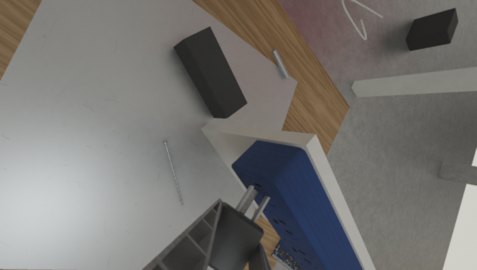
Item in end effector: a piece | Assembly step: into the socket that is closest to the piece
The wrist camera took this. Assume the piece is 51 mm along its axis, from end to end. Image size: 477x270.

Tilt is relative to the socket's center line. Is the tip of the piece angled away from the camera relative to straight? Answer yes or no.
no

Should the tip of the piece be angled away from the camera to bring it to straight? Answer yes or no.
yes

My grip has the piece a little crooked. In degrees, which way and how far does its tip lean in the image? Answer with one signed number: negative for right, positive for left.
10°

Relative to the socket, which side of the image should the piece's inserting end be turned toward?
Right
